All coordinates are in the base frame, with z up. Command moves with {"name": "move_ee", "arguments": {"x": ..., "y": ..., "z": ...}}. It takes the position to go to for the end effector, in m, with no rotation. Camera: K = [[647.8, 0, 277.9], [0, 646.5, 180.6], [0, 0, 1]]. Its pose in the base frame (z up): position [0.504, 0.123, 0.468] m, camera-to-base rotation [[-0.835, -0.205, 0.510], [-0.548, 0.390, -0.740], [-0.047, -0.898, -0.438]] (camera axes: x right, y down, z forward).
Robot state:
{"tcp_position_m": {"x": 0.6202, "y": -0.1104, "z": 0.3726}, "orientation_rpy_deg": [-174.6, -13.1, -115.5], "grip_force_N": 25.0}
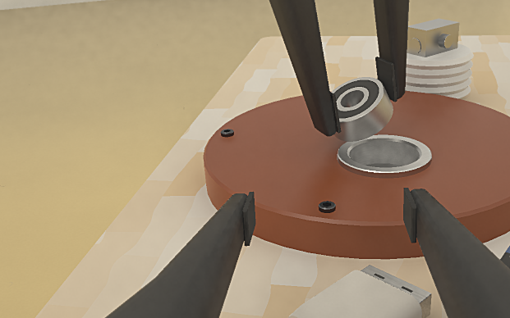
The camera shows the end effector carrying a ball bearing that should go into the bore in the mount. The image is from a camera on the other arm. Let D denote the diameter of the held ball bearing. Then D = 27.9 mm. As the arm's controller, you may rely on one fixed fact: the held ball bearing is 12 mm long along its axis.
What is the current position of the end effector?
{"x": 0.6202, "y": -0.1104, "z": 0.3726}

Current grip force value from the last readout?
25.0 N
